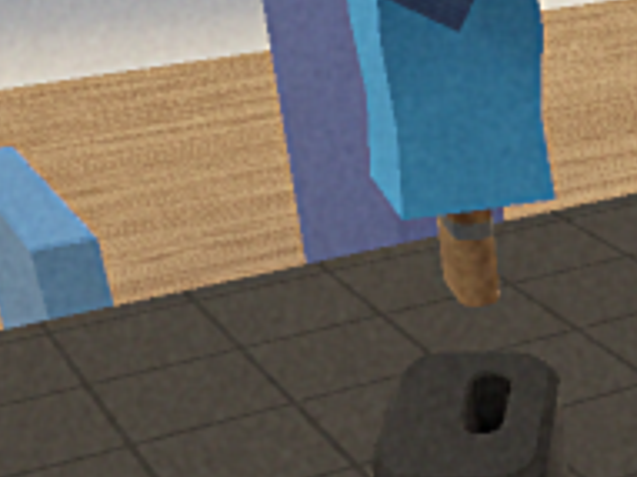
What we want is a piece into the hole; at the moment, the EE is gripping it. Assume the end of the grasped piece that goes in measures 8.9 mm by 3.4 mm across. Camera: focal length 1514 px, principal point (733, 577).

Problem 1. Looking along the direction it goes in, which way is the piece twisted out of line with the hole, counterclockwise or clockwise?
It's twisted 23° counterclockwise out of line.

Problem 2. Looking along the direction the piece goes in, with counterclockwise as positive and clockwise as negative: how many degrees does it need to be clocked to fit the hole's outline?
-23°

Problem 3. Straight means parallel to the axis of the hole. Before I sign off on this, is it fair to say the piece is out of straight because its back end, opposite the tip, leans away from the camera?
Yes

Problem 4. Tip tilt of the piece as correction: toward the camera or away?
As correction, the tip should be tilted 12° away from the camera.

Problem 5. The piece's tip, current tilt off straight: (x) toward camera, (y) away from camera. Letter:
x

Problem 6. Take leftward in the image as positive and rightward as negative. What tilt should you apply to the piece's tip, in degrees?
-2°
